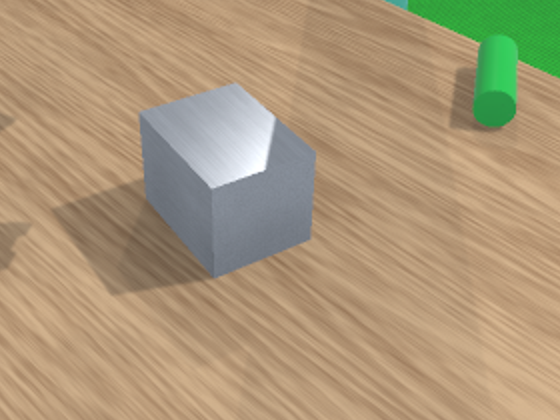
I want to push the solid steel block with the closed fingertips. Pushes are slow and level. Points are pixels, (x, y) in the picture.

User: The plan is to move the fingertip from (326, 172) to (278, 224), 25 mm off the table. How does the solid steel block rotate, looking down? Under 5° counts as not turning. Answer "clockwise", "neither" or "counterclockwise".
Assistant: clockwise
